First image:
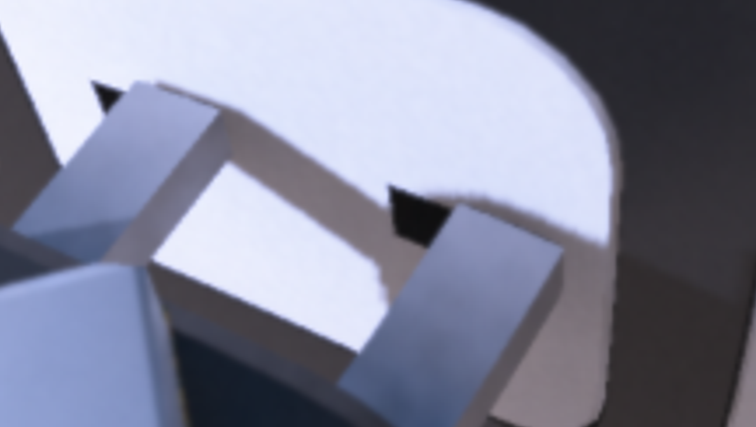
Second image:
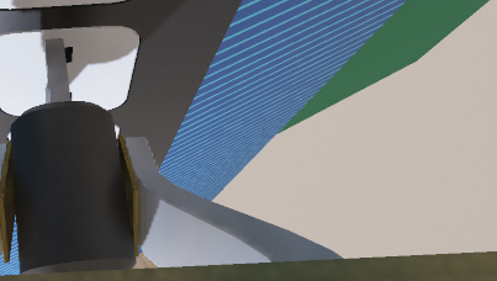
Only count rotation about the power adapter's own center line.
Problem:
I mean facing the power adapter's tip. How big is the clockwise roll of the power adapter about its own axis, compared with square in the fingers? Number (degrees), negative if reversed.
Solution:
-3
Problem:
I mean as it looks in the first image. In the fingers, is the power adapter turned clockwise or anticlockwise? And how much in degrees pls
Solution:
Clockwise, 3°
